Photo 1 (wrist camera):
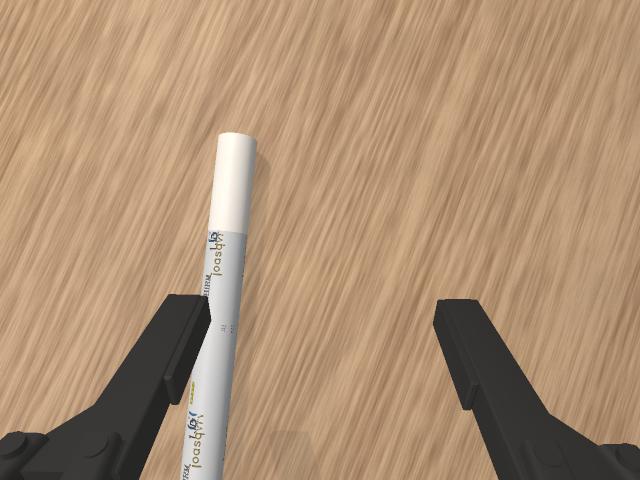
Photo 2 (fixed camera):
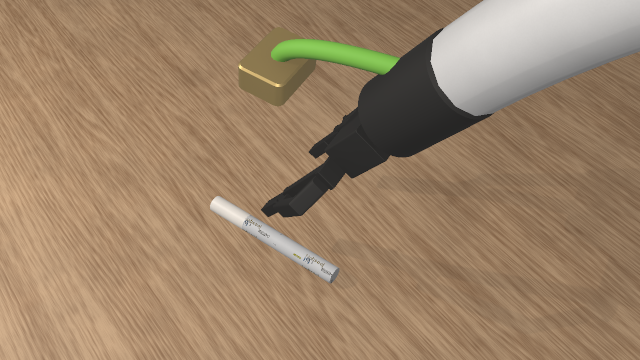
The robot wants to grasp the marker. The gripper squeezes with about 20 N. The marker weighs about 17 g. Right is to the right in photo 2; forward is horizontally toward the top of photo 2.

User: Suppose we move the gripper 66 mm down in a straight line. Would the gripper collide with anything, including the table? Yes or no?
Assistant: Yes
